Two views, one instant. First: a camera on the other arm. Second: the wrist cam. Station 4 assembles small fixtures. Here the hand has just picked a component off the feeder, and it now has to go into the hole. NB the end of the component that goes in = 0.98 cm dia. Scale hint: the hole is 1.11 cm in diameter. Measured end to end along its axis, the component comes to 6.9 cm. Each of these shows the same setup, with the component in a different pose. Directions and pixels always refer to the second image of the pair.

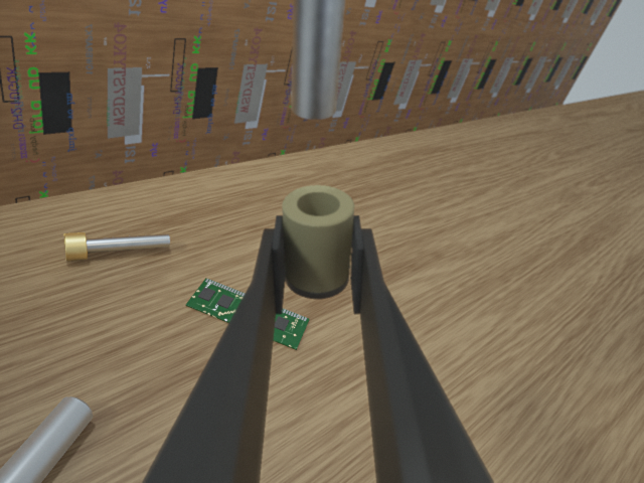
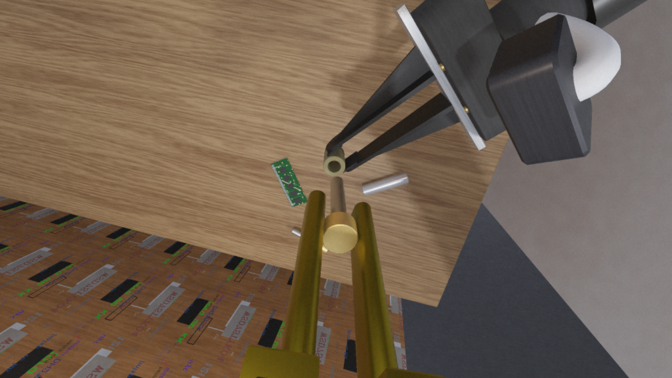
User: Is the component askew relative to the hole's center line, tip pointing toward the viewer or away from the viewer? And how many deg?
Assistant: 4° away
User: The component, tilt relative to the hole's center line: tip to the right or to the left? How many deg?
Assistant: 1° left
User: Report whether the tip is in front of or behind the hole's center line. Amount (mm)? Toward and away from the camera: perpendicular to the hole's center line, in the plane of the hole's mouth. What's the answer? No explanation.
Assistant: 0.1 mm behind
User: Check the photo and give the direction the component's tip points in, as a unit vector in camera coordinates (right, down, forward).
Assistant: [-0.02, -0.46, 0.89]
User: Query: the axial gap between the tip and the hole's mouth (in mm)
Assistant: 26.2

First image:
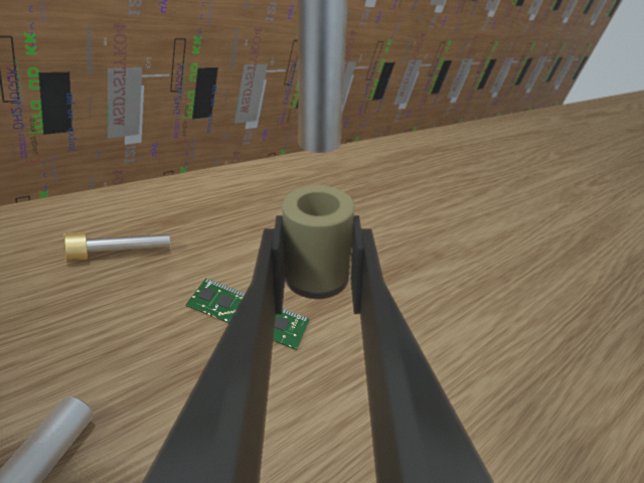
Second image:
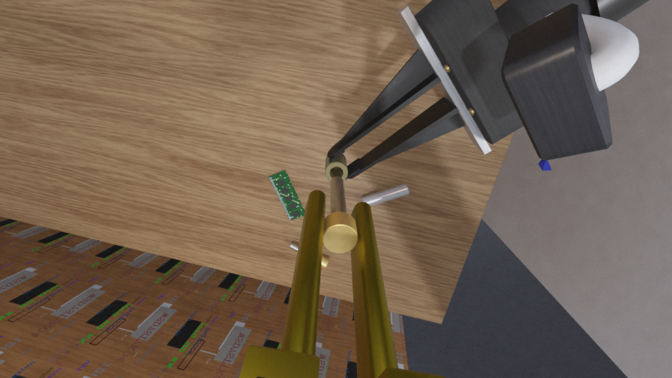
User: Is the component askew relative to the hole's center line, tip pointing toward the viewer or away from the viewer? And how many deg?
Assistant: 0°
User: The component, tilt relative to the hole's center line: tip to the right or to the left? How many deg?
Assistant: 0°
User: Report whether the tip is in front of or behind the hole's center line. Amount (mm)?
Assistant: 0.0 mm
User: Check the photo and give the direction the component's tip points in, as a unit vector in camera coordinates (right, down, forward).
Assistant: [-0.02, -0.46, 0.89]
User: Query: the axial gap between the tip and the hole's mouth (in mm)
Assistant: 17.1

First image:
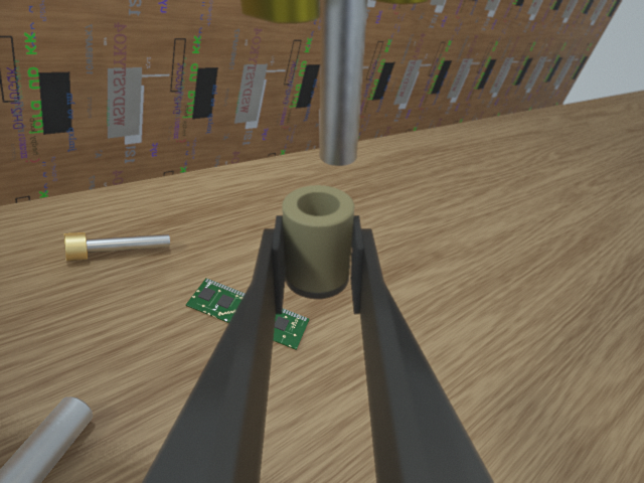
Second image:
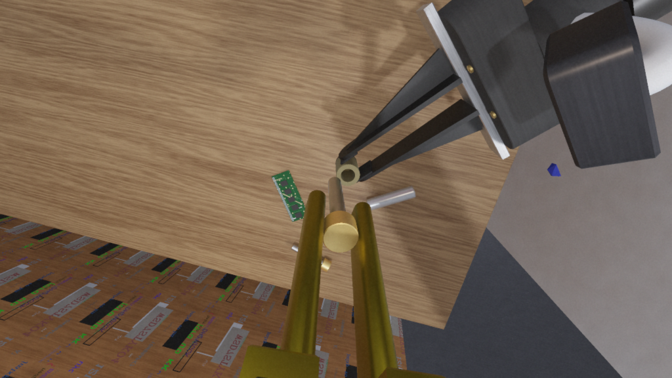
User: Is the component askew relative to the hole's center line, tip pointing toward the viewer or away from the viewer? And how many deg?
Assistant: 1° away
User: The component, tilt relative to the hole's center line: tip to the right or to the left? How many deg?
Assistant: 2° left
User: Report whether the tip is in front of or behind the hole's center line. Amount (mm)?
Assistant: 1.0 mm behind
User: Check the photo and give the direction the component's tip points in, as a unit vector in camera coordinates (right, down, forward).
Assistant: [-0.05, -0.44, 0.89]
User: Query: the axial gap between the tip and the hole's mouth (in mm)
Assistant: 8.6

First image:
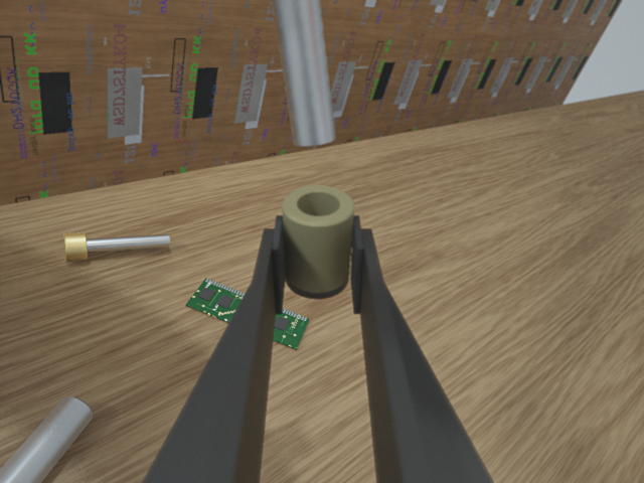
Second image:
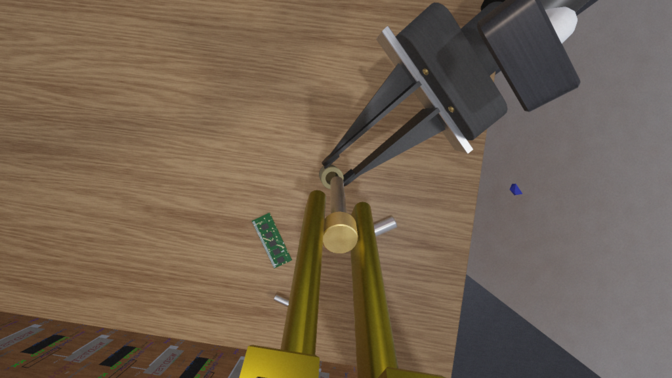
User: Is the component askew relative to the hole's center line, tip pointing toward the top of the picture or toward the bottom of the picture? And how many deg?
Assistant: 16° up
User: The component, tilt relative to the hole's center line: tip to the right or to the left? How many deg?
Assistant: 6° right
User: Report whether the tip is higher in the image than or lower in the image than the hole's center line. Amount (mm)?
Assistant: 0.3 mm lower
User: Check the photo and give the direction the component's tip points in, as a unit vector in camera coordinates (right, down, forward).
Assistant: [-0.02, -0.46, 0.89]
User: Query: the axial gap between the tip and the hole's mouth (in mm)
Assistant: 18.1
